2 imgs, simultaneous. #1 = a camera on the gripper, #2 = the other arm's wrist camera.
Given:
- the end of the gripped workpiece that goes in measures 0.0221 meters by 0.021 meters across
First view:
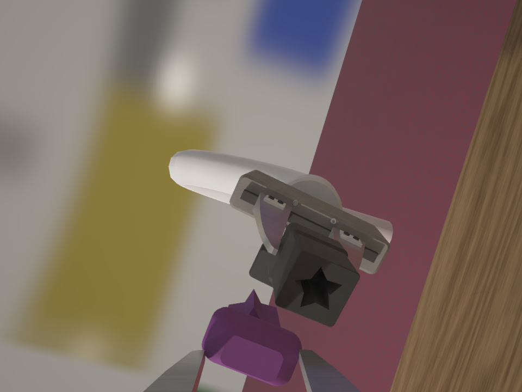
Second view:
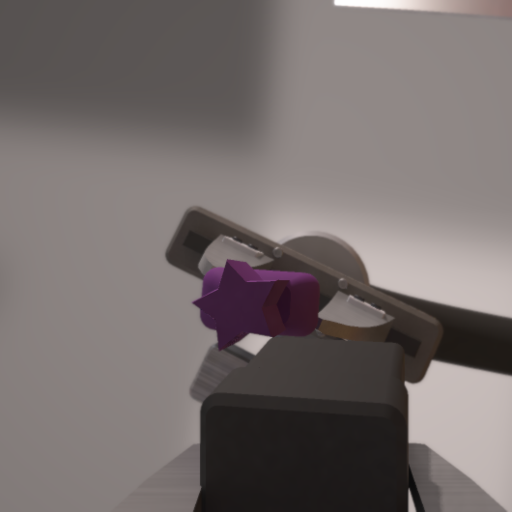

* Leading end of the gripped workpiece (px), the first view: (252, 313)
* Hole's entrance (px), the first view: (317, 289)
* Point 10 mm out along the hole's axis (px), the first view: (321, 300)
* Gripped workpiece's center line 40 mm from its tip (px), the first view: (251, 351)
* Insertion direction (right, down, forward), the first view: [-0.03, -0.21, 0.98]
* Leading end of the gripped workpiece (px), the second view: (236, 305)
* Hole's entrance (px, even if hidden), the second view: (334, 406)
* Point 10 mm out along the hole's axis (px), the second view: (339, 390)
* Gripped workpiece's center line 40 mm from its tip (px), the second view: (262, 300)
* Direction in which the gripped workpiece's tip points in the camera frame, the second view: [-0.08, -0.18, -0.98]
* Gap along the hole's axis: 4 mm
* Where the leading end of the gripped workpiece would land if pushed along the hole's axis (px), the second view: (231, 309)
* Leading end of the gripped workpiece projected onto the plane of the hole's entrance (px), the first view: (252, 308)

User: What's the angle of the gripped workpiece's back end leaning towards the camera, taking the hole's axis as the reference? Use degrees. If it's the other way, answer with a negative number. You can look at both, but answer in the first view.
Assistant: 11.5

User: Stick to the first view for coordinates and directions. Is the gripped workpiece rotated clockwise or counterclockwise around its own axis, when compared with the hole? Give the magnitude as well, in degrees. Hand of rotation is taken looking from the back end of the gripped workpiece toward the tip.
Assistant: Counterclockwise, 2.5°

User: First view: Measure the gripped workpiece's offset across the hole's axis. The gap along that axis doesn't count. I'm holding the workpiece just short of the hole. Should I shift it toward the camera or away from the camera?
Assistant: I should shift it toward the camera.

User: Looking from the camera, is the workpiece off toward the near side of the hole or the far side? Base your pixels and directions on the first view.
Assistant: Far side
